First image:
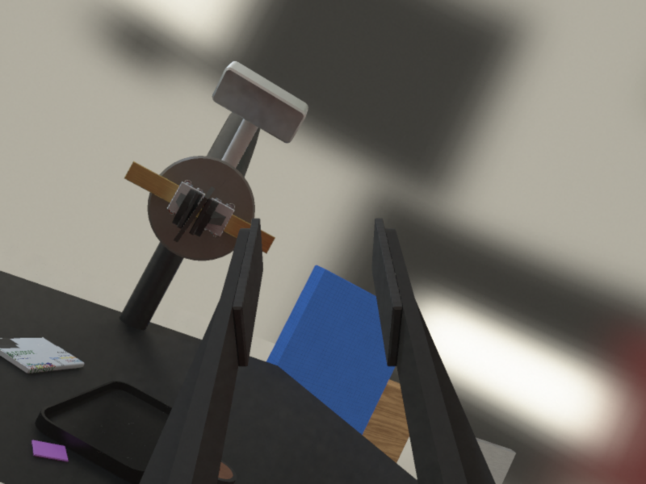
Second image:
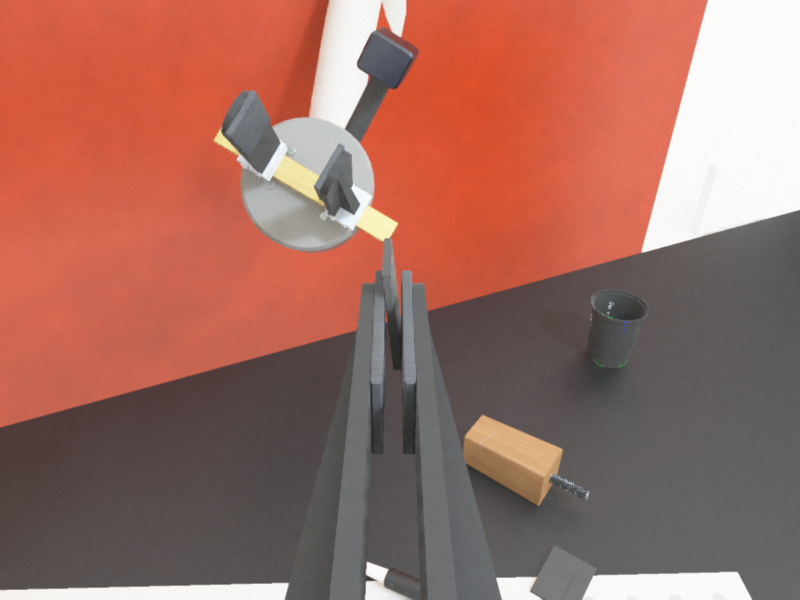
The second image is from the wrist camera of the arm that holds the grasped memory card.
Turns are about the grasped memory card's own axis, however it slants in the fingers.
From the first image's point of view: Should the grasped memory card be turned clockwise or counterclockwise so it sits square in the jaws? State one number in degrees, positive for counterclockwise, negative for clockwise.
6

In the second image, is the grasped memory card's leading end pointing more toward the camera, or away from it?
Away

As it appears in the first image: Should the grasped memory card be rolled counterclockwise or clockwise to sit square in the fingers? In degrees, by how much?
6° counterclockwise

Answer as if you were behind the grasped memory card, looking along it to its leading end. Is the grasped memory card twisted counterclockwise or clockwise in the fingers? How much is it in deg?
6° counterclockwise

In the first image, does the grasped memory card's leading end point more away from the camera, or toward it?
Toward
